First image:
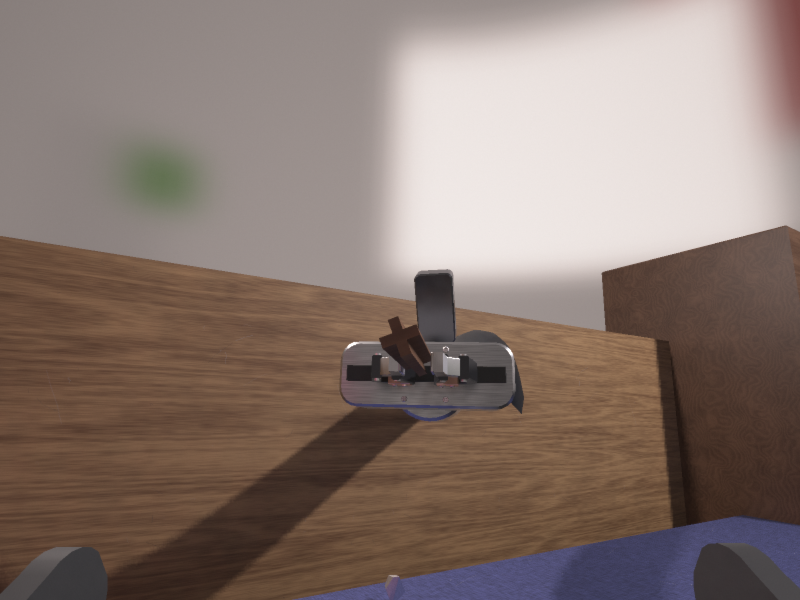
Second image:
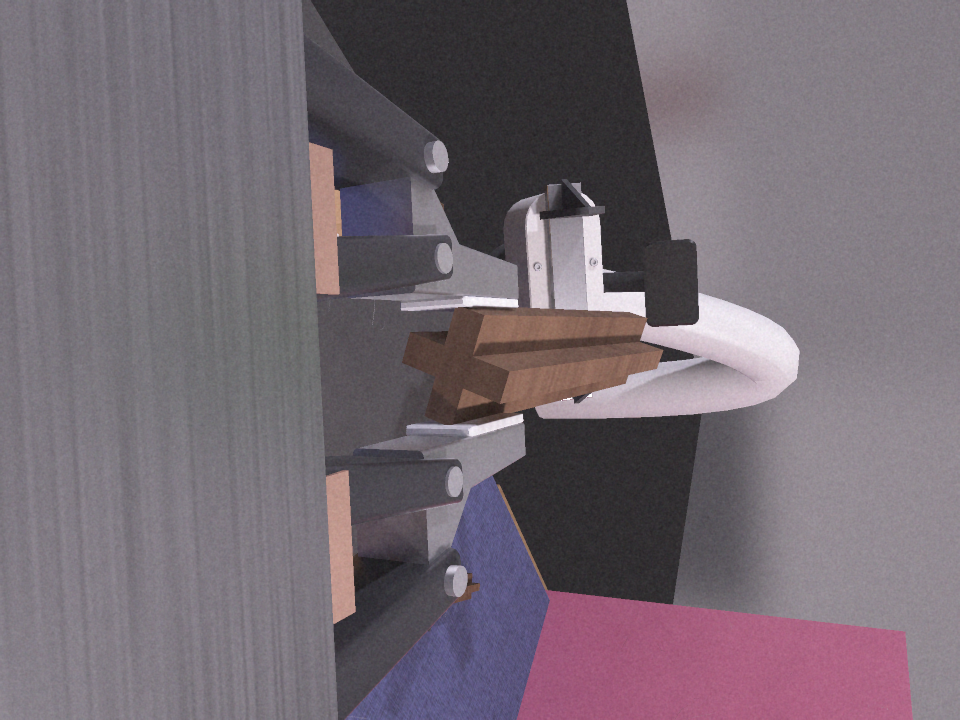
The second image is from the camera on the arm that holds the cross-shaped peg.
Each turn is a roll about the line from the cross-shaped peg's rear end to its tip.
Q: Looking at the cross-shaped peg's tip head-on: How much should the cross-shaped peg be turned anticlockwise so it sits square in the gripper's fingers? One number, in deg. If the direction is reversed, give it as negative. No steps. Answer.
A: -21

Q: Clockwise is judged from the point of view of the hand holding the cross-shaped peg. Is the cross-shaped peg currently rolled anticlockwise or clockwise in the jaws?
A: clockwise

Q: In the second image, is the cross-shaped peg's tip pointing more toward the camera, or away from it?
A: away

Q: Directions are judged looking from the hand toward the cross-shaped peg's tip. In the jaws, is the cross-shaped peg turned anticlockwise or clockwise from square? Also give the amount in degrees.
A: clockwise, 21°
